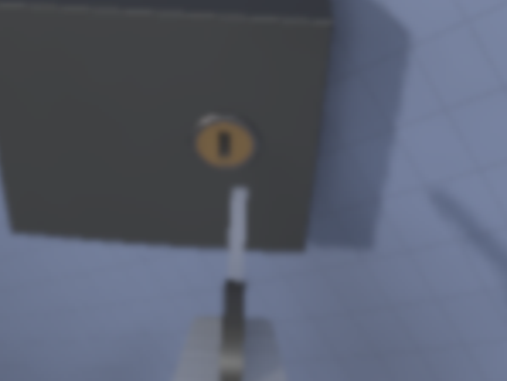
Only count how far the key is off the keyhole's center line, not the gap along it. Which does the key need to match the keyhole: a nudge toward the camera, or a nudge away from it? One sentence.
It needs a nudge away from the camera.
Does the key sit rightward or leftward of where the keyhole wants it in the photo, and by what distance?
Rightward, 4.0 mm
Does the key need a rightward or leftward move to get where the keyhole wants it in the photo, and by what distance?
Leftward, 4.0 mm
